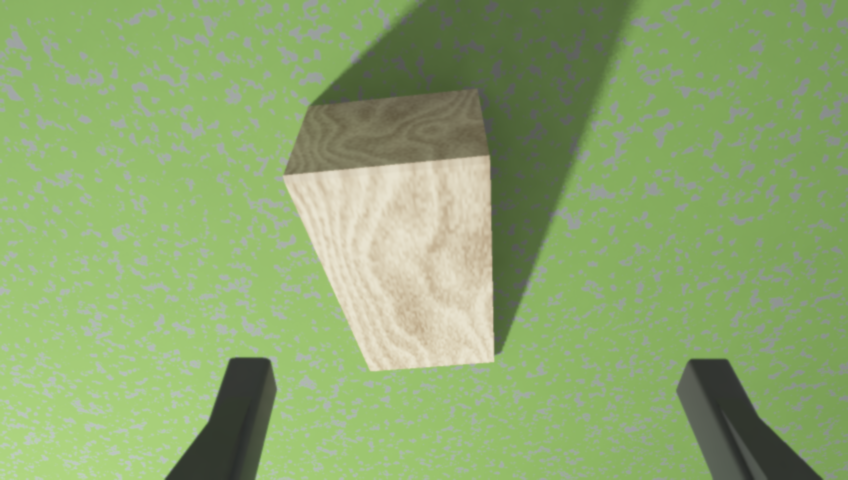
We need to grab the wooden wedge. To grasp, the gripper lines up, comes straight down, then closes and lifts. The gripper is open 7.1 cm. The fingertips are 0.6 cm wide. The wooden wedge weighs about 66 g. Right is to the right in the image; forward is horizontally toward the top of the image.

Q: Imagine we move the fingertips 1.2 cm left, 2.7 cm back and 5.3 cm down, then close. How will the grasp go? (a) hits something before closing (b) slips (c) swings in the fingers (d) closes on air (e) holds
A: d

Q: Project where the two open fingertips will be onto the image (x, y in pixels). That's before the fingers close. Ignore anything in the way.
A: (284, 288) and (544, 289)

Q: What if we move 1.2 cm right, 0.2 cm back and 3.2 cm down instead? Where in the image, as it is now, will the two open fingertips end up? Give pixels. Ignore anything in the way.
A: (359, 267) and (682, 268)

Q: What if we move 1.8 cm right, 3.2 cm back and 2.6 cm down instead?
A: (389, 379) and (682, 379)

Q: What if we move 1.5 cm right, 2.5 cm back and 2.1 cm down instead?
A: (375, 374) and (686, 375)

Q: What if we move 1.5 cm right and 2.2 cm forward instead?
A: (350, 279) and (813, 280)

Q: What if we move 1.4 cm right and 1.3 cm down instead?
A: (359, 322) and (729, 323)
